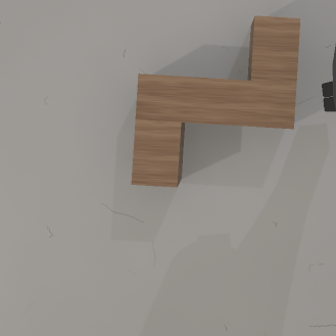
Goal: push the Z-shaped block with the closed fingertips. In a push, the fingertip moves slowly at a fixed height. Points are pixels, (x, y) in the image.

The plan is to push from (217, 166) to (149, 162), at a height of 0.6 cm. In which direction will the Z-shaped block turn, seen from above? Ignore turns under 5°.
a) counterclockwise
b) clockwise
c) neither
b
